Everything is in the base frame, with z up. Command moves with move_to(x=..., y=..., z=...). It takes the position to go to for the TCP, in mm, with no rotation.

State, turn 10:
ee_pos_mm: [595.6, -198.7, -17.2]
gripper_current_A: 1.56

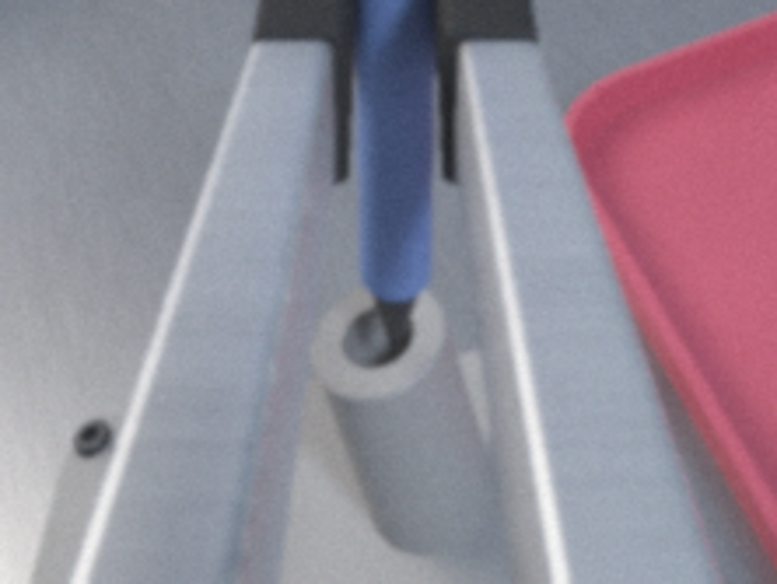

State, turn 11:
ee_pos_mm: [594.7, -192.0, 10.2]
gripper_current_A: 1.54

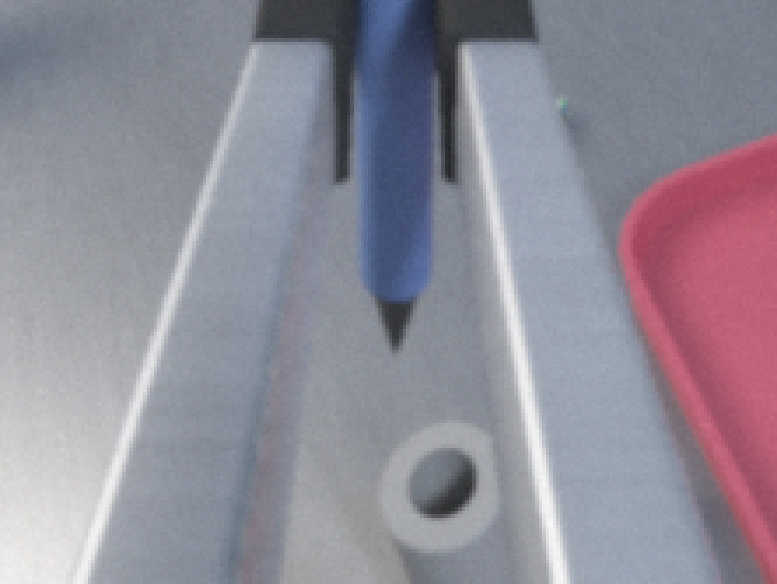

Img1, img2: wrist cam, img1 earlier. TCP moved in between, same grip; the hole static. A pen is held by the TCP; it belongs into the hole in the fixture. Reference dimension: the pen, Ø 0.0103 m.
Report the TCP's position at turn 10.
[595.6, -198.7, -17.2]
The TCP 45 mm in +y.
move_to(x=594.7, y=-147.0, z=10.2)
